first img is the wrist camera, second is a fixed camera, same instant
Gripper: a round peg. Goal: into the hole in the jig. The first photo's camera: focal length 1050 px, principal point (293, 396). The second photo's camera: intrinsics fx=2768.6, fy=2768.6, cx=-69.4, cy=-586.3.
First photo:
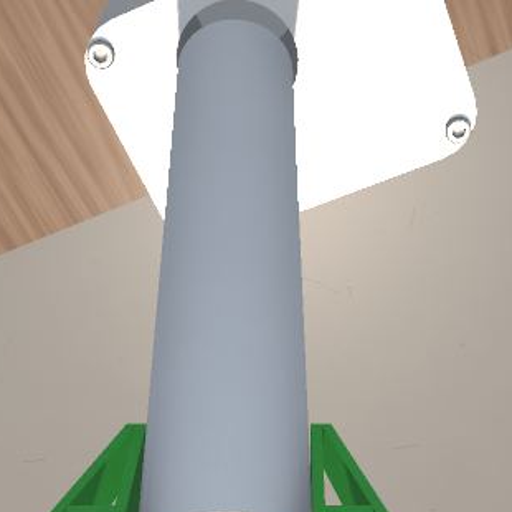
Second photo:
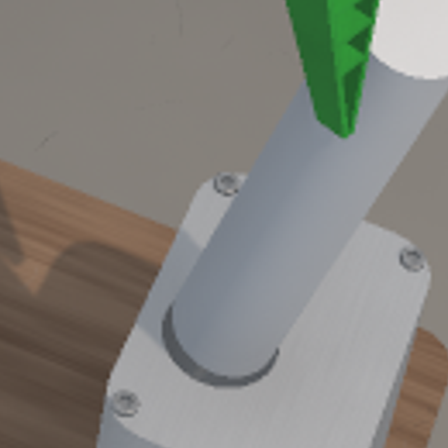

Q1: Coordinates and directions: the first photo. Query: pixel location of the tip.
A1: (235, 72)
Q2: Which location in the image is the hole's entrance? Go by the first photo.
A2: (237, 61)
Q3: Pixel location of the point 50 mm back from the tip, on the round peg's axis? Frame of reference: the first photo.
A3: (232, 226)
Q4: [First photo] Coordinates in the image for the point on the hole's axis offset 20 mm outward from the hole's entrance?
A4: (233, 97)
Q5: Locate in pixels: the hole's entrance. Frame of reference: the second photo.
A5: (220, 336)
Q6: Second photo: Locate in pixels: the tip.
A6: (224, 324)
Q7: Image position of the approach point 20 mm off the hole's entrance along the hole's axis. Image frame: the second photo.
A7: (232, 280)
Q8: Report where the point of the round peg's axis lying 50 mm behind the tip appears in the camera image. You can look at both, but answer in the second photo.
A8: (296, 209)
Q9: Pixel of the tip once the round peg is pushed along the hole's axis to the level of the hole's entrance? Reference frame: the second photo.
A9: (221, 338)
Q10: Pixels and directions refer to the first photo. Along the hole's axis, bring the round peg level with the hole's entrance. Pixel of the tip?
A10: (236, 64)
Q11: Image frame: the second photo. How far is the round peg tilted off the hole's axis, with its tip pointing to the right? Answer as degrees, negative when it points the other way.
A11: -11
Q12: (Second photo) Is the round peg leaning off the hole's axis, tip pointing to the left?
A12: yes
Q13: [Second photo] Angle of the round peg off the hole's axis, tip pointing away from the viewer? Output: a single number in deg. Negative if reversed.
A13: +5
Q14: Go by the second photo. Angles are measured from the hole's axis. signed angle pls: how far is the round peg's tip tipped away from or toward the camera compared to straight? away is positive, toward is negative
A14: +5°
